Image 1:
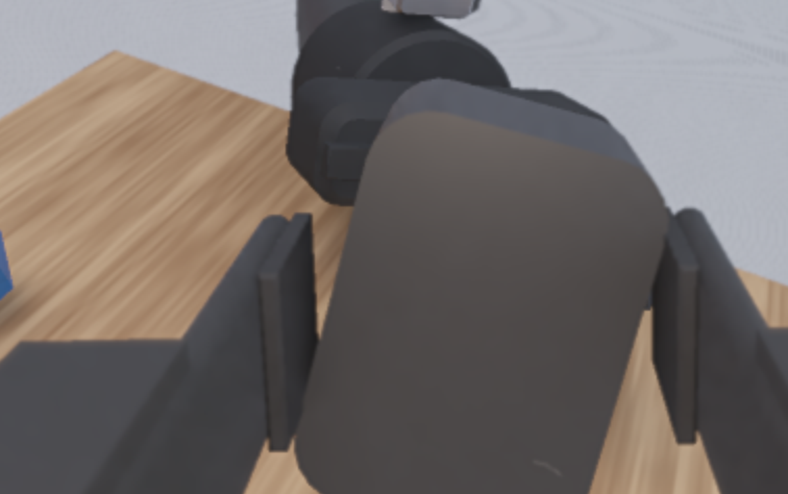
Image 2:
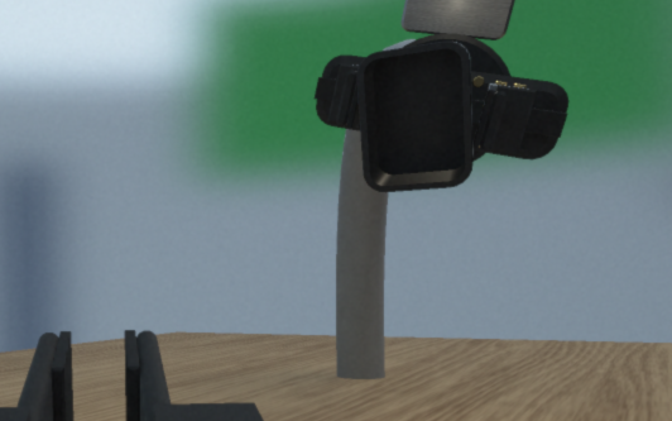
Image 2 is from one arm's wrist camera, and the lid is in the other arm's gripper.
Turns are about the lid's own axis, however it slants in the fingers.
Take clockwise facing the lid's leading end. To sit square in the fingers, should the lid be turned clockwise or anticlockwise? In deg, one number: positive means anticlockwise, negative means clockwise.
-16
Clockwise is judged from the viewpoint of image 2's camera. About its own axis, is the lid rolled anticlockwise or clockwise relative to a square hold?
Anticlockwise
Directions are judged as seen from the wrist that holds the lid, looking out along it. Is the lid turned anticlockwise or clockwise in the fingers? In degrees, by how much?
Clockwise, 16 deg
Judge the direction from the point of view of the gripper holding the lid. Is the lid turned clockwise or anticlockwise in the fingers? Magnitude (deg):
Clockwise, 16 deg
